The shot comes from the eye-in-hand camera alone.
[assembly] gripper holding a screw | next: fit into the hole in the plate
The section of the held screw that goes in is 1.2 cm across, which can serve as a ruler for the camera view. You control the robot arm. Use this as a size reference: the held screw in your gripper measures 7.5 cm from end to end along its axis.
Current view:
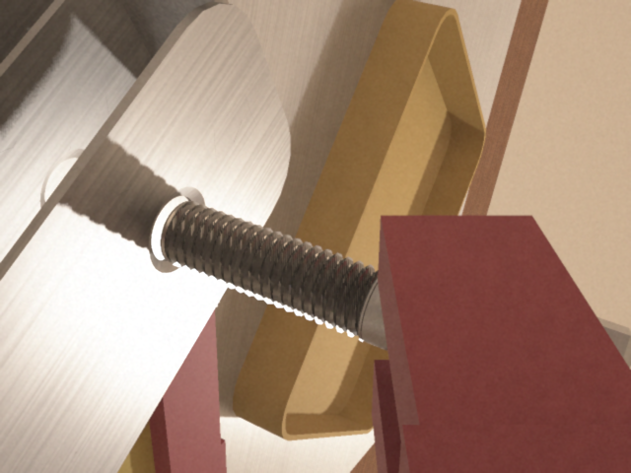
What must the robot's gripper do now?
It's lined up and straight, so push it straight in.
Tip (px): (179, 231)
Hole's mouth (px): (178, 230)
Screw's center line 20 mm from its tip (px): (275, 267)
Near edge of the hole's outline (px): (160, 223)
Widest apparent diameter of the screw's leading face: 65 px
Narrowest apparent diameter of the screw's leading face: 35 px
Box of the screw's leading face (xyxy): [158, 200, 199, 261]
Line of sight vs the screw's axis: 58°
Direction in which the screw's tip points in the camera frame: [-0.87, -0.31, 0.37]
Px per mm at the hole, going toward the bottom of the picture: 5.6
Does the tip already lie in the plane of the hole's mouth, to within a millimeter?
Yes
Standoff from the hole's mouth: 0.2 mm
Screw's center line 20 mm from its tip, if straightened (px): (275, 267)
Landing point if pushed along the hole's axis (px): (178, 230)
